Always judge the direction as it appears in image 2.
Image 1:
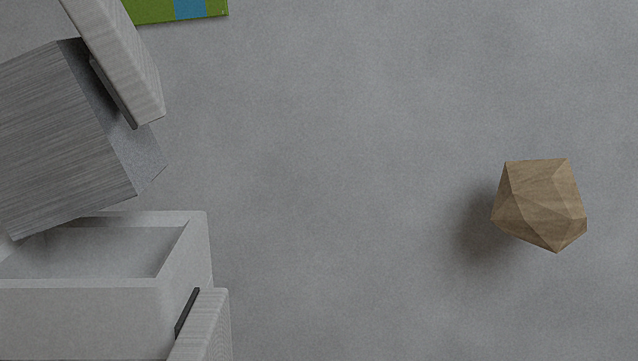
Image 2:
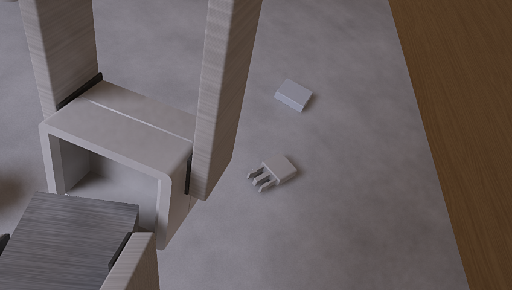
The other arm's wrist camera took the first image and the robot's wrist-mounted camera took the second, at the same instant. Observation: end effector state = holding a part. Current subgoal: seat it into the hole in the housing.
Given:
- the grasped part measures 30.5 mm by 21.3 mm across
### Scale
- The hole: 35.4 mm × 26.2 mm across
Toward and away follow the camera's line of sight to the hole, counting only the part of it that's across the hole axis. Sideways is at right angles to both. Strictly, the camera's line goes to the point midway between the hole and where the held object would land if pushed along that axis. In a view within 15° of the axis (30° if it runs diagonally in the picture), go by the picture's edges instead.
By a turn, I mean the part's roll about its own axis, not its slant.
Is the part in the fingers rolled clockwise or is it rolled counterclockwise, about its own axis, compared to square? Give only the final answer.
clockwise
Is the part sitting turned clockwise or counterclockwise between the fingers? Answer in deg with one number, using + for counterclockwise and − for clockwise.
-13
